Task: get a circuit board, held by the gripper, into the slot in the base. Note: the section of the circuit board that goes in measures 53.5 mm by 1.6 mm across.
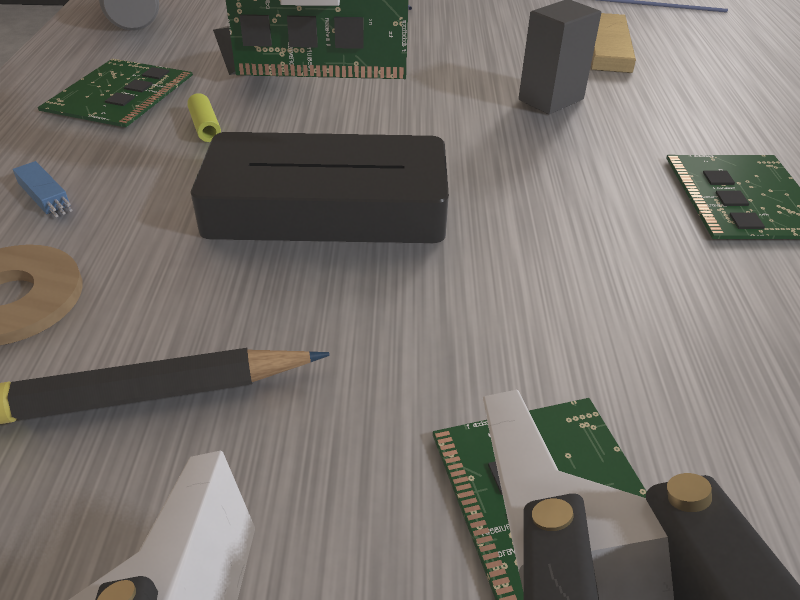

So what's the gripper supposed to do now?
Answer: It's lined up and straight, so slide it straight in.

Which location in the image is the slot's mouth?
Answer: [326, 165]

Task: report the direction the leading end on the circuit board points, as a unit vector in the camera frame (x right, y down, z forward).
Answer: [-0.02, 0.75, 0.67]

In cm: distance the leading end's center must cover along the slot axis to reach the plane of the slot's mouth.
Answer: 3.24 cm

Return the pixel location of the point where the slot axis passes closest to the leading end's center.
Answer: [321, 76]

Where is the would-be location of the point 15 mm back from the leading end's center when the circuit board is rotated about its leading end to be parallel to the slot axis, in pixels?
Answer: [318, 29]

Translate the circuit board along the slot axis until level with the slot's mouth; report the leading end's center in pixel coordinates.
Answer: [326, 165]

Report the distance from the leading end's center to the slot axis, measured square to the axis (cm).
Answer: 0.01 cm
